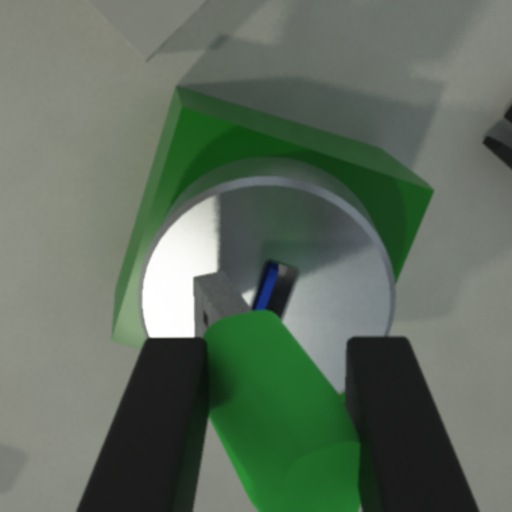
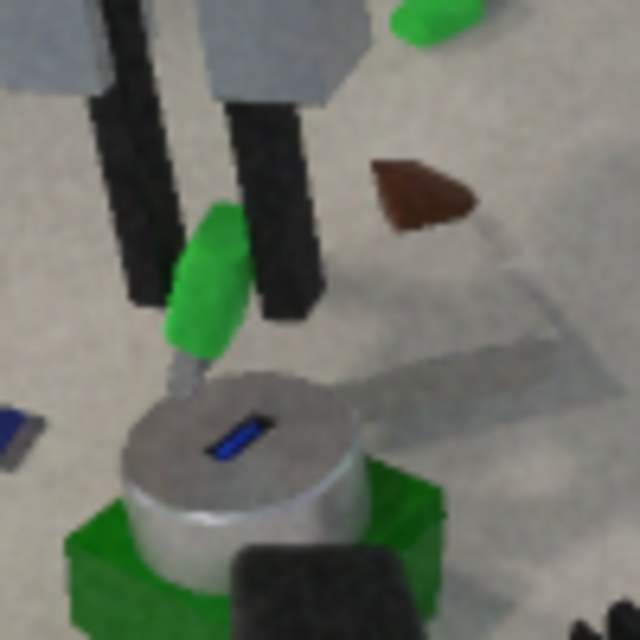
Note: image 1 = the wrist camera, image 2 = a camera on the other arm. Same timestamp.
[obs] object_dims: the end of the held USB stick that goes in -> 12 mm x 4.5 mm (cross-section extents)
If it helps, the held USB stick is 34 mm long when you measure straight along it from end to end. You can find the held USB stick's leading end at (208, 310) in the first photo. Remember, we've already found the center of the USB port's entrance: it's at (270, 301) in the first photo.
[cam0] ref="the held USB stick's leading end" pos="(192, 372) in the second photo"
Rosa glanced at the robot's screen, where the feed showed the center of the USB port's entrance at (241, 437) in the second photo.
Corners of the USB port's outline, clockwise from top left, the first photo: (267, 260), (298, 270), (272, 341), (242, 331)
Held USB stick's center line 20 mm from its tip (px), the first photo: (265, 401)
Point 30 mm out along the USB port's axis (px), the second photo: (211, 280)
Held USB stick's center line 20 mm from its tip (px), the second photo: (212, 292)
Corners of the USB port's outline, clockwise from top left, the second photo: (203, 452), (255, 413), (277, 422), (226, 462)
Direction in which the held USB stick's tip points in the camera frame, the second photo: [-0.12, 0.71, 0.69]
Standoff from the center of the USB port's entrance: 9.5 mm
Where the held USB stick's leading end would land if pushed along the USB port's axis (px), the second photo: (202, 420)
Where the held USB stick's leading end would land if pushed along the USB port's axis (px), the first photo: (214, 283)

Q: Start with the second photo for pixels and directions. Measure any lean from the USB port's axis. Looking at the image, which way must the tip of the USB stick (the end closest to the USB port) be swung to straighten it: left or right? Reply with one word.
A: right

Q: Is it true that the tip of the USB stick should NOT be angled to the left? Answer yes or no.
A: yes

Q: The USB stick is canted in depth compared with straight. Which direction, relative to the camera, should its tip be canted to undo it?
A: Toward the camera

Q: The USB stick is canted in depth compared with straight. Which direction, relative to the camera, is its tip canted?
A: Away from the camera

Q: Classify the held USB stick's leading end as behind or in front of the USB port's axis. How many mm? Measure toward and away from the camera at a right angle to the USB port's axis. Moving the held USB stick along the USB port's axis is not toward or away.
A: Behind, 6.8 mm

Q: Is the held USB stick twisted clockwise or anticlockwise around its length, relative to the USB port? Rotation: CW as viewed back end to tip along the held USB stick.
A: Anticlockwise

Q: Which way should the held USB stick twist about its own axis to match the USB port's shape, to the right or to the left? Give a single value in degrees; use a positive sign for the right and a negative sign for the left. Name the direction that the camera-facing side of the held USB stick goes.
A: -18.9

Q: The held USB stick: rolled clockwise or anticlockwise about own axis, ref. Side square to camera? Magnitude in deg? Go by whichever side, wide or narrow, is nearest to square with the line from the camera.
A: Unclear from this view: somewhere between 29.0° clockwise and 5.0° anticlockwise. A closer look or another angle would help.

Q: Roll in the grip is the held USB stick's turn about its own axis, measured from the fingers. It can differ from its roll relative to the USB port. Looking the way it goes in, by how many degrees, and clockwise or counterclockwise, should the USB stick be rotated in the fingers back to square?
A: It should be rotated 1.8° counterclockwise back to square.

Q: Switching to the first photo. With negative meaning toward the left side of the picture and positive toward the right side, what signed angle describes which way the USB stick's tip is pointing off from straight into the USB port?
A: -24.7°

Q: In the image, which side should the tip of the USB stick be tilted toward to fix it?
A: Right
